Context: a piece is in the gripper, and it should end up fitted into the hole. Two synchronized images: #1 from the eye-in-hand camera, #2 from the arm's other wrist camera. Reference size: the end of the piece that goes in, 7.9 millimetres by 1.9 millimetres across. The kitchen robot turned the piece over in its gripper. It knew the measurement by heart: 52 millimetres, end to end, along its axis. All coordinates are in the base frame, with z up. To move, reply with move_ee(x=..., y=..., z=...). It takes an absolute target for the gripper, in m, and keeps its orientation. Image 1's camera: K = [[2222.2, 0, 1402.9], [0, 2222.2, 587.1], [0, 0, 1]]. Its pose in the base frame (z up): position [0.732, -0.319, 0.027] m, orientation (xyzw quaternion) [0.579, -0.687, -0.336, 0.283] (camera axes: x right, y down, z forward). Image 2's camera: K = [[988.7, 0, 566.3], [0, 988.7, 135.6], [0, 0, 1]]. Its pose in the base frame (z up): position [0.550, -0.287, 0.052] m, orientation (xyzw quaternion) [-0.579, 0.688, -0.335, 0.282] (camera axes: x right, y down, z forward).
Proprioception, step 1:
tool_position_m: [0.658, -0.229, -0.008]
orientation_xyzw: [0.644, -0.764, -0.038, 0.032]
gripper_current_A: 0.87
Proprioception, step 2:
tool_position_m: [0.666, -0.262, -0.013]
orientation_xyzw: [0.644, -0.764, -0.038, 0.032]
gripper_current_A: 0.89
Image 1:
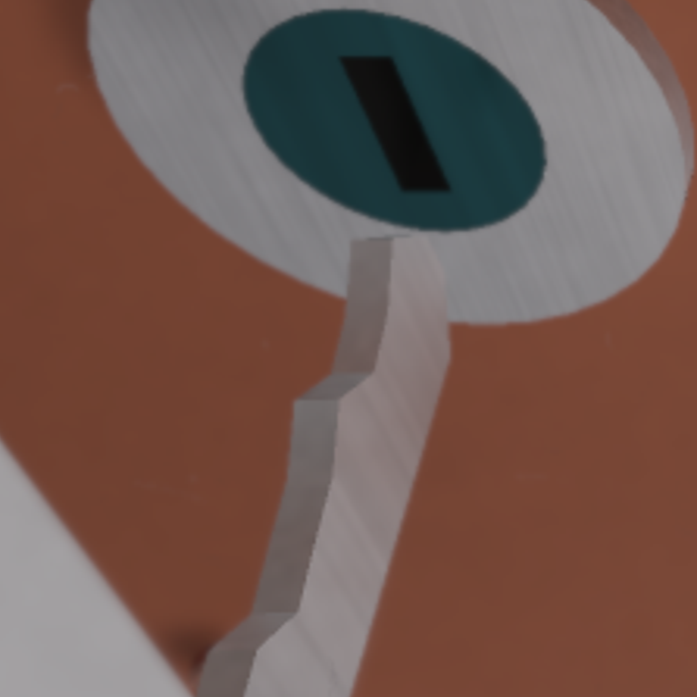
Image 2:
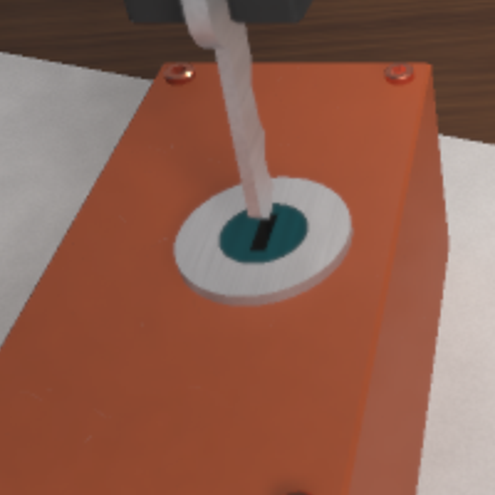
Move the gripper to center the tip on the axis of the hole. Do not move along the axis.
move_ee(x=0.669, y=-0.261, z=-0.013)

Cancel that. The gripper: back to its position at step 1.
move_ee(x=0.658, y=-0.229, z=-0.008)

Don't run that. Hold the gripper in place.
move_ee(x=0.666, y=-0.262, z=-0.013)
